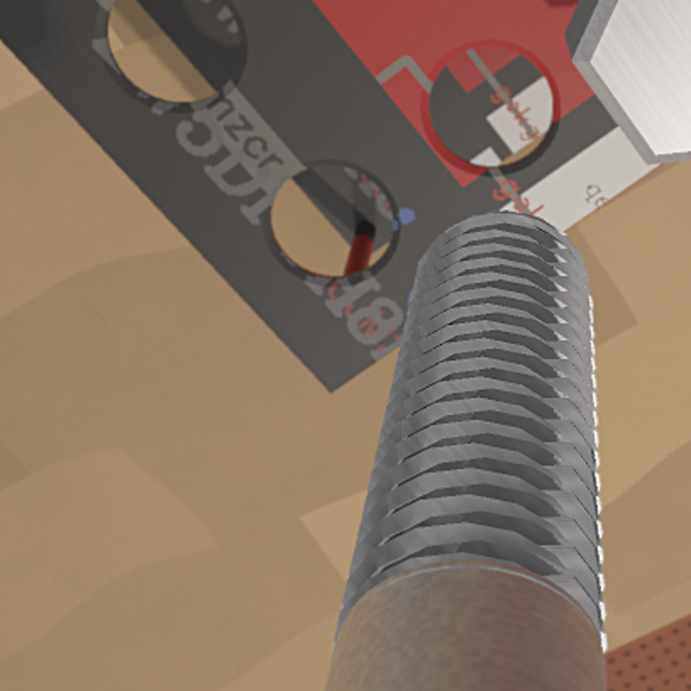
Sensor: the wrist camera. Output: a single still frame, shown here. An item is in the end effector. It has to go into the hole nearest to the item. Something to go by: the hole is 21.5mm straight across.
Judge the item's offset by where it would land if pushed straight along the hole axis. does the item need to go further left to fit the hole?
yes

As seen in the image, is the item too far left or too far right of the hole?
Too far right

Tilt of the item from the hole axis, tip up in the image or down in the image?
up

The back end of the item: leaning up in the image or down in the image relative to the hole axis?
down

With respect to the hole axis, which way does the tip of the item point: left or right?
right

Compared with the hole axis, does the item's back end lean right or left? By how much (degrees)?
left, 4°

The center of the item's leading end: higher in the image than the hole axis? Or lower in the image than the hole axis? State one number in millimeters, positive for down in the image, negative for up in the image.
-1.0
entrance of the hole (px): (491, 109)
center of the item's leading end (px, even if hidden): (504, 286)
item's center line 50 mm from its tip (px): (476, 594)
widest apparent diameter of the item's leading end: 161 px
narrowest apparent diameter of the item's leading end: 140 px
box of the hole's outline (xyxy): [428, 47, 552, 169]
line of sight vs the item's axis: 28°
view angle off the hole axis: 15°
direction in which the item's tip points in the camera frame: [-0.03, -0.49, 0.87]

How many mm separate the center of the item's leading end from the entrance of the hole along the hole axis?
Unclear when looking along the axis: roughly 62 to 85 mm. A look from the side would help.
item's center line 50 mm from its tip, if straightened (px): (514, 547)
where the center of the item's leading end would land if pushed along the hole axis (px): (496, 103)
